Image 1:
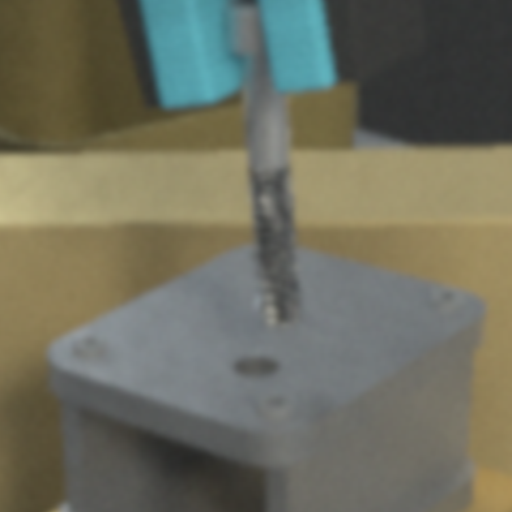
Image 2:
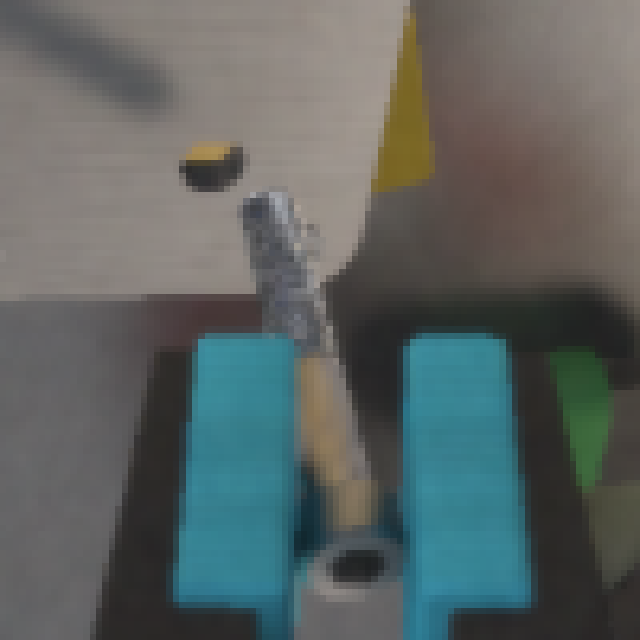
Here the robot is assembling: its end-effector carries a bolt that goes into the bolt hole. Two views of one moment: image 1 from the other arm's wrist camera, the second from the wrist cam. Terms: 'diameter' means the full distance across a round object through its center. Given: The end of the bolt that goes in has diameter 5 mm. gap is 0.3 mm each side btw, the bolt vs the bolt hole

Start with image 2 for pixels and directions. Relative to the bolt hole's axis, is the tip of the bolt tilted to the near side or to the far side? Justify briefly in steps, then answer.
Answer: If it were straight, the bolt would be seen about 39° from end-on
It's seen about 42° from end-on
Its rear end leans 42 - 39 = 3° to the far side, so its tip points to the near side
So: near side

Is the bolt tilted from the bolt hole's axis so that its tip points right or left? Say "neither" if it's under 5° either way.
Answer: neither
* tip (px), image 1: (281, 320)
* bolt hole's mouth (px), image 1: (256, 366)
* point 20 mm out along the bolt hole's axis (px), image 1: (255, 205)
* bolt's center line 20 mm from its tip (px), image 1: (268, 155)
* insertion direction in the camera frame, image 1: [0.04, 0.85, 0.52]
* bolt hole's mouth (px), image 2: (213, 166)
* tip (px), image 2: (268, 209)
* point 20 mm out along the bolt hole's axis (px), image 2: (262, 319)
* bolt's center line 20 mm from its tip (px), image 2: (312, 385)
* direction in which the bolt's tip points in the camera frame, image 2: [-0.17, -0.68, 0.72]
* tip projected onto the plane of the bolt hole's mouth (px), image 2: (252, 161)
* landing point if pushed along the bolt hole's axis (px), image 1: (280, 372)
